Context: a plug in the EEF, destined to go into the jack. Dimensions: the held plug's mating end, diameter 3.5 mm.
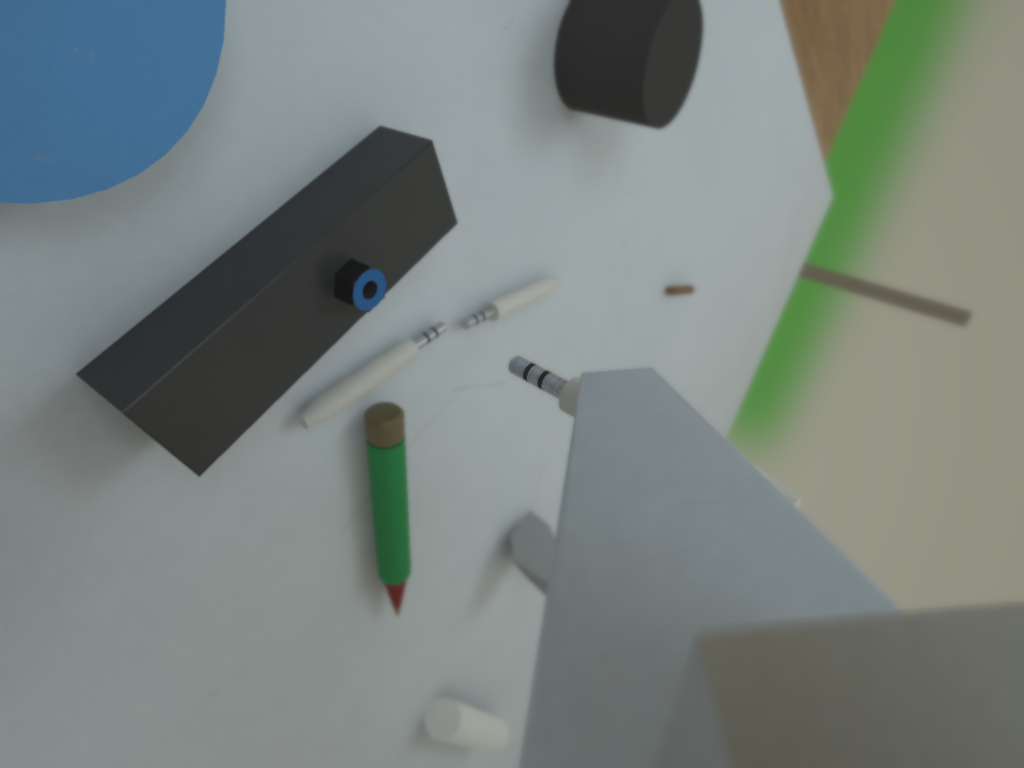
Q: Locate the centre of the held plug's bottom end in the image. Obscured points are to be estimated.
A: (513, 363)
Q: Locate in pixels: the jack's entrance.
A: (369, 290)
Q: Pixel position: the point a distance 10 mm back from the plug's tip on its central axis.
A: (553, 384)
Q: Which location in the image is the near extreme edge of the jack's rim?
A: (363, 287)
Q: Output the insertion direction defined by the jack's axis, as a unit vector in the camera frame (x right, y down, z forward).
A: [-0.79, -0.39, 0.47]
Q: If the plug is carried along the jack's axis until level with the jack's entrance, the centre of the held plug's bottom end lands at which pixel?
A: (369, 295)
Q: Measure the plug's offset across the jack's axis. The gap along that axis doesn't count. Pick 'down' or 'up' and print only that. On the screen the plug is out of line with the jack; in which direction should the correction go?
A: up
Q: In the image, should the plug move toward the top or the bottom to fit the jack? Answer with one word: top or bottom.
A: top
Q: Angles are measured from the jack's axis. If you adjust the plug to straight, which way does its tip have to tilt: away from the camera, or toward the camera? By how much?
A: Toward the camera, 8.8 degrees
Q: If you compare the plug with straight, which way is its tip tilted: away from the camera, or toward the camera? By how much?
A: Away from the camera, 8.8 degrees
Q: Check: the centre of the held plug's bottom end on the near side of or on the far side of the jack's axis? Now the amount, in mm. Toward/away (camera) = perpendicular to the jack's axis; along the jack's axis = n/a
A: 0.5 mm to the far side
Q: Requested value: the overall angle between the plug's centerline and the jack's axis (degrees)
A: 9.1
